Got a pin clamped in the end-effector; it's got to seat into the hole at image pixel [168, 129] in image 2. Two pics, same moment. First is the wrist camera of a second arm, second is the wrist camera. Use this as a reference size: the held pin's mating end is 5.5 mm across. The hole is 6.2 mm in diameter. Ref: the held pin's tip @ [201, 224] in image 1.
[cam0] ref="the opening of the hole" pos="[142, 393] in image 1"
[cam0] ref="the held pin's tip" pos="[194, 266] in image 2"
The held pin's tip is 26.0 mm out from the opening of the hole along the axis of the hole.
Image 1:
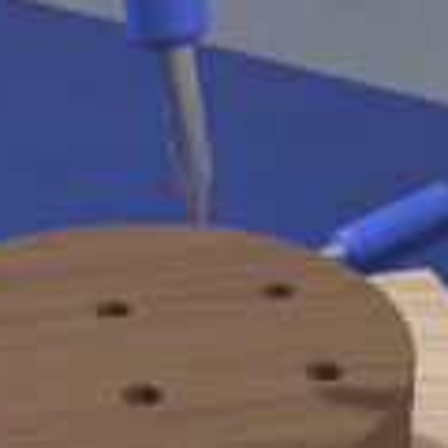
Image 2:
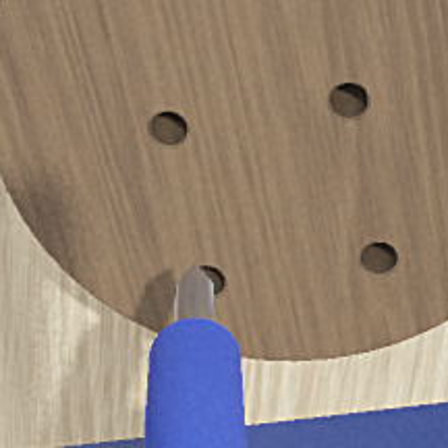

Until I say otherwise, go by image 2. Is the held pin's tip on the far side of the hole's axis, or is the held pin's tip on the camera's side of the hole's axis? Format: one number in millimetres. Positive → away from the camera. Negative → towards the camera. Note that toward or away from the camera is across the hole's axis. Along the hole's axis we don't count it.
8.3

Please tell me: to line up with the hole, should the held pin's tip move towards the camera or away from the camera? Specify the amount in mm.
towards, 8.3 mm

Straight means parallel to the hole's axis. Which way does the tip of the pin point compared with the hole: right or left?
Left

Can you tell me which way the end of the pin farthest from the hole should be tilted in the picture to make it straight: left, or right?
Left

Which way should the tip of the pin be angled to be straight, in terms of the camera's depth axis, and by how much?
Toward the camera, 9°

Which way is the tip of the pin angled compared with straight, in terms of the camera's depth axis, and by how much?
Away from the camera, 9°
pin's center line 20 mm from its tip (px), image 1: [181, 98]
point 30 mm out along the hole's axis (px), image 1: [134, 219]
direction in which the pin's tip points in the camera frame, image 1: [0.14, 0.93, 0.33]
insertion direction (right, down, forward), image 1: [0.00, 0.91, 0.42]
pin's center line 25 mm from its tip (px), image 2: [194, 341]
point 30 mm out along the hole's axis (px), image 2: [145, 221]
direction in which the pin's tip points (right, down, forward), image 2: [0.00, -0.33, 0.94]
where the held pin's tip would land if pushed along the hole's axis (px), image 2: [210, 184]
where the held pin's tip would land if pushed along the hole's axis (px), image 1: [204, 370]
